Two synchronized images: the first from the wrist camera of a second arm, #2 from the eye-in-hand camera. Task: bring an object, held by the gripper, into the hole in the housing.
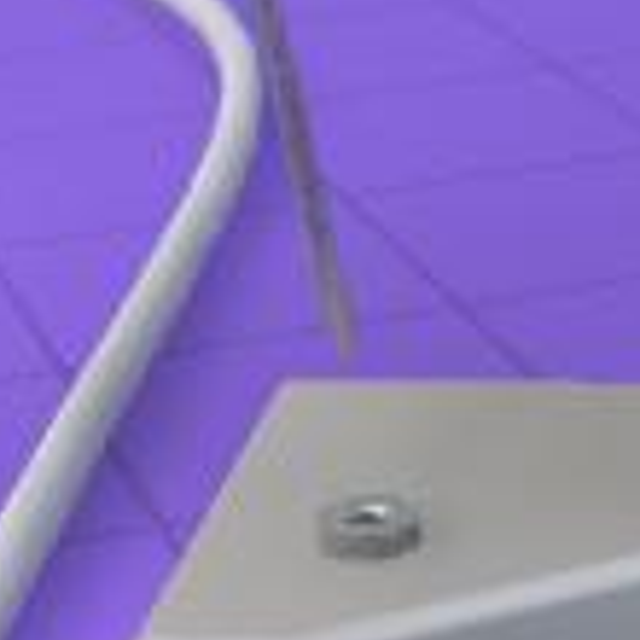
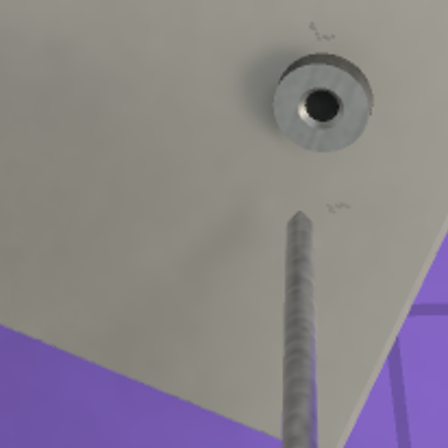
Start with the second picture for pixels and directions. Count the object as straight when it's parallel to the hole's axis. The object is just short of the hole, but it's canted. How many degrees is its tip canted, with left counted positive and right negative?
+7°

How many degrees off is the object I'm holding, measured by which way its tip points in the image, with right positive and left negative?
-7°

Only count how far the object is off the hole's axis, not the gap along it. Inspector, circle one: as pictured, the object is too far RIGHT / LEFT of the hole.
Right

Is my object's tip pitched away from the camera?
Yes.

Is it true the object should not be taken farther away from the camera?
Yes
